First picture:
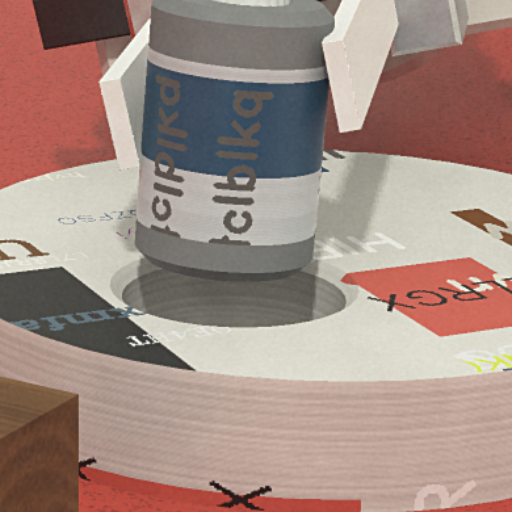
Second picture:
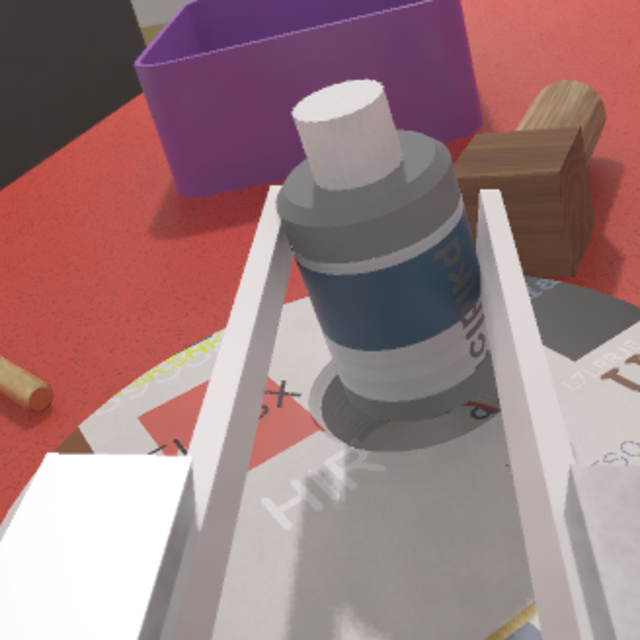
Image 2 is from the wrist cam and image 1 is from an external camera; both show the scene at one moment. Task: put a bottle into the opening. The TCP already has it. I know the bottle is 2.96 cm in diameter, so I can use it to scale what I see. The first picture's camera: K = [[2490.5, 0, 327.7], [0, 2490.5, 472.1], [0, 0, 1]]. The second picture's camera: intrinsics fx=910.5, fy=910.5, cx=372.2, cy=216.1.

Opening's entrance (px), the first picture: (234, 285)
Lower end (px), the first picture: (222, 261)
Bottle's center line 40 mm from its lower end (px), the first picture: (242, 19)
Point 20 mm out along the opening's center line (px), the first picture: (237, 168)
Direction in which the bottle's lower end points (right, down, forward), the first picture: [-0.09, 0.94, 0.32]
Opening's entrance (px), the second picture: (414, 379)
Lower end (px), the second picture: (424, 372)
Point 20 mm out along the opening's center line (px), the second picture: (391, 287)
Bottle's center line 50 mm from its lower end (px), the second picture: (347, 130)
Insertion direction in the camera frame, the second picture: [0.22, 0.89, 0.40]
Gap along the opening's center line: 3.1 mm
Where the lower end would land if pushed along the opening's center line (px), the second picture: (427, 386)
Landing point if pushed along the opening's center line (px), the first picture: (222, 279)

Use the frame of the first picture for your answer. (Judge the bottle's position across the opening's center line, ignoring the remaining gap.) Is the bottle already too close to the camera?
No

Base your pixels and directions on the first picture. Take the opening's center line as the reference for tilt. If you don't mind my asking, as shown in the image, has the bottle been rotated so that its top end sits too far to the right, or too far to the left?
Its top end sits 3° too far to the right.

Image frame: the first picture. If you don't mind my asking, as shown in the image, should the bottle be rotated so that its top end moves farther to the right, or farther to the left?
Its top end should move 3° farther to the left.

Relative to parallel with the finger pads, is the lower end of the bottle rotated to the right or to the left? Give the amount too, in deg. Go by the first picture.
Left, 16 deg

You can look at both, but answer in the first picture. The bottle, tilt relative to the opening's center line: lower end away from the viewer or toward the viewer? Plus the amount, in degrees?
Toward, 4 deg

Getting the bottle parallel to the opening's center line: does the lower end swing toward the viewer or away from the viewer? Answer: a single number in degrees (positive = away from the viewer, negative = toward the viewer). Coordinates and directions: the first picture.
4

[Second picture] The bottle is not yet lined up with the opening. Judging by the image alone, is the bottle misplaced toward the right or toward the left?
Toward the right

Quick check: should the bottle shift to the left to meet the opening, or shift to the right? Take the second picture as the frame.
It should shift to the left.
